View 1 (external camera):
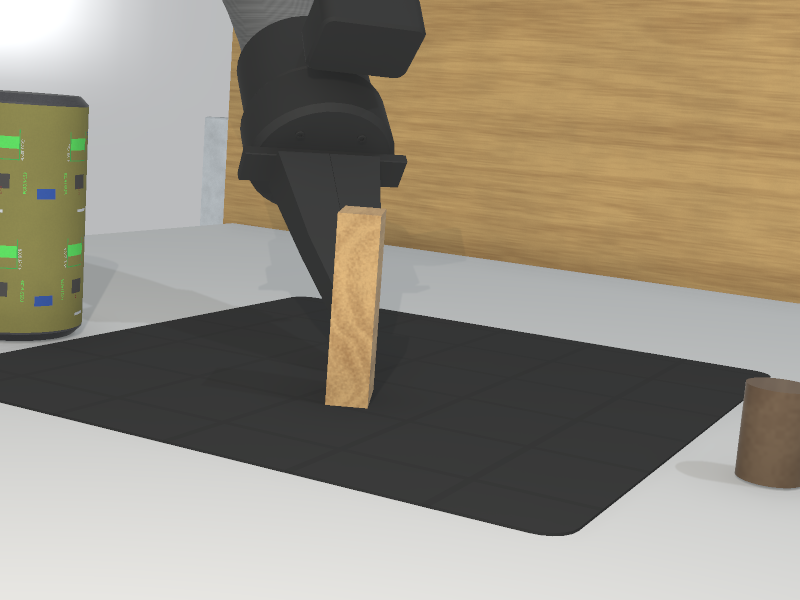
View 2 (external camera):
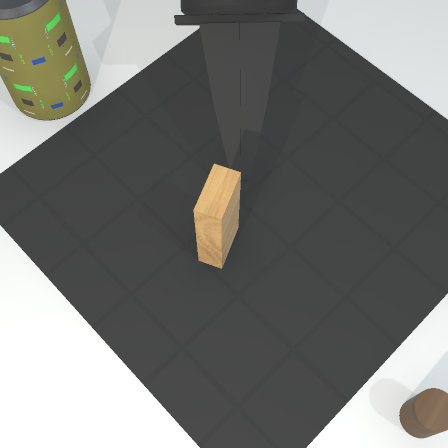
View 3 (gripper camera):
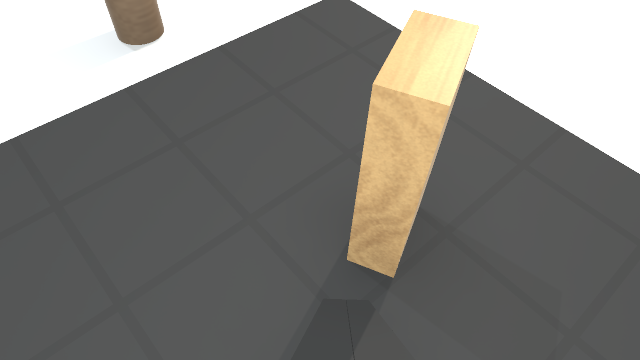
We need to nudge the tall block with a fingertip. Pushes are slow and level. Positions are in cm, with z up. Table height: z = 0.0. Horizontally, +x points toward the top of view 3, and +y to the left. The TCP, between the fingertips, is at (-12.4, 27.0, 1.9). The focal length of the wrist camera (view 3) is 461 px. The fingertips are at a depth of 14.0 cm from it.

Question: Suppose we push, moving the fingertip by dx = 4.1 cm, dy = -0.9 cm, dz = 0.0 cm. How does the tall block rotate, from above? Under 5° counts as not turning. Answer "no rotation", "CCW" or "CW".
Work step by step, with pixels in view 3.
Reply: The push goes from (344, 319) to (365, 209).
In view 3, it goes mostly up.
The center of mass is at (402, 161). Projected to the push's height, it's at (391, 203).
The push's line passes left of the center of mass.
Pushing up, left of the center of mass, turns it clockwise.
Answer: CW
